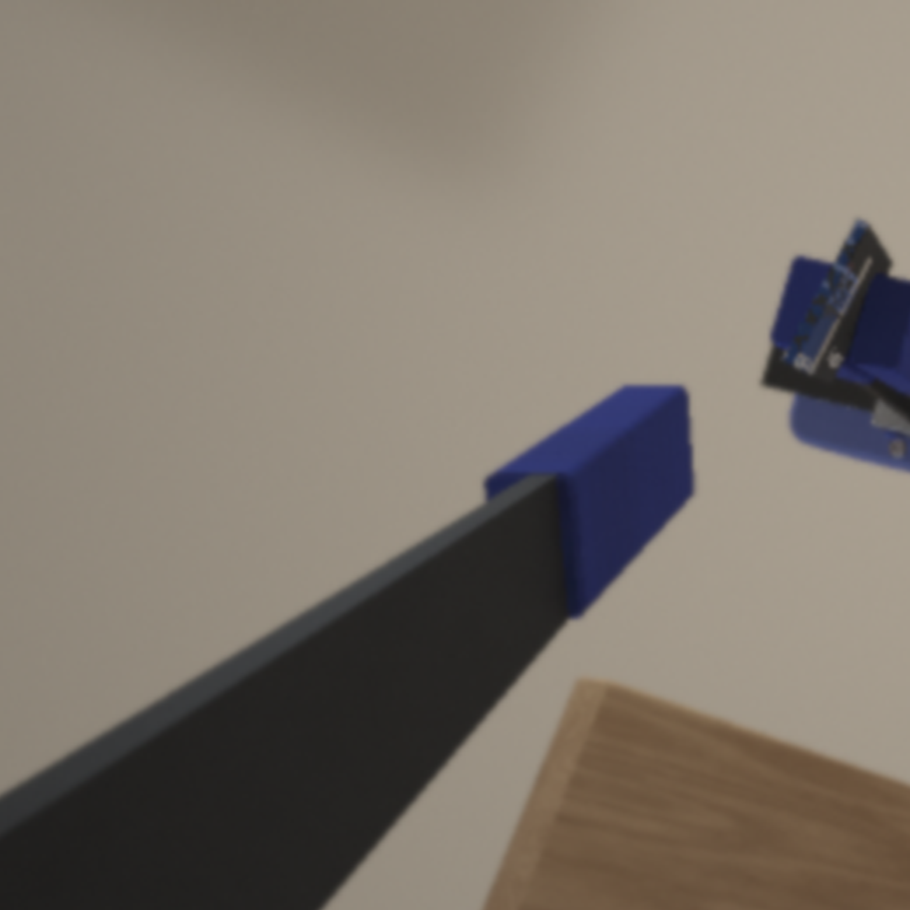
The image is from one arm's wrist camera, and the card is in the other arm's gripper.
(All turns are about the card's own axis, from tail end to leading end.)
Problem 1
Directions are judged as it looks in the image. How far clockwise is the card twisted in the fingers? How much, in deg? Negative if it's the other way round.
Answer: 12
